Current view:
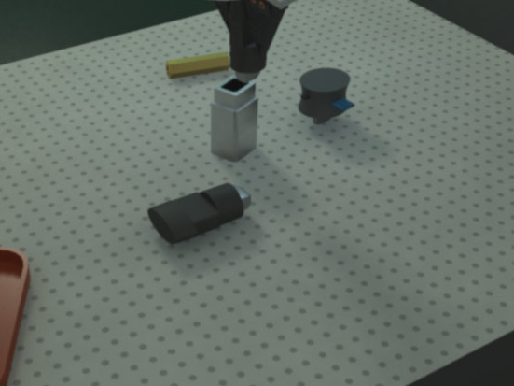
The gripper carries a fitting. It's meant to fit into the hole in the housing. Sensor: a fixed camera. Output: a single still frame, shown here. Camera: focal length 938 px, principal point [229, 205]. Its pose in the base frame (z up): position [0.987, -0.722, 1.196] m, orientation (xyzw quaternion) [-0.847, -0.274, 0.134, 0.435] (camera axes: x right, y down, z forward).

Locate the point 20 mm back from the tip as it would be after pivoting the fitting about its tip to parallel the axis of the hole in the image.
[248, 50]
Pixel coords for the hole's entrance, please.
[234, 84]
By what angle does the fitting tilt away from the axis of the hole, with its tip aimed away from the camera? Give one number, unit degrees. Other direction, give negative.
-1
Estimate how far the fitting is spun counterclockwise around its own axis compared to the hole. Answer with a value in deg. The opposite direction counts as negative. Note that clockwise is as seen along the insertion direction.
-5
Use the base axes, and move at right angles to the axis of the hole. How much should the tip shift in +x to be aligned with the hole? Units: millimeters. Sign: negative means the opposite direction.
-12.8
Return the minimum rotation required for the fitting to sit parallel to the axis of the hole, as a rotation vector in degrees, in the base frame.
[2, 0, 0]
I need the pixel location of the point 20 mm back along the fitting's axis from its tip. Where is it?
[248, 49]
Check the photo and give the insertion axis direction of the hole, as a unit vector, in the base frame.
[0.00, 0.00, -1.00]
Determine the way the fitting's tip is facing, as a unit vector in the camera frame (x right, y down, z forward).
[-0.03, 0.82, 0.57]
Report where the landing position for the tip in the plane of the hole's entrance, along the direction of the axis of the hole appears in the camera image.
[247, 93]
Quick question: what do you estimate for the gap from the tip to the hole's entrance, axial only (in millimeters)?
10.6
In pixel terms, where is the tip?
[247, 78]
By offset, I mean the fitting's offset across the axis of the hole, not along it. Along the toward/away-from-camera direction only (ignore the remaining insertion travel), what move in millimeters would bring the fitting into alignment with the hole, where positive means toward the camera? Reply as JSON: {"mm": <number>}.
{"mm": -11.2}
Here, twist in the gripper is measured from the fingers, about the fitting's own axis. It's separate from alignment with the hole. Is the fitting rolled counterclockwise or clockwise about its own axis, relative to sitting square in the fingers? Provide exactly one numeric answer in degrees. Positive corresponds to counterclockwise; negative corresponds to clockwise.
+10
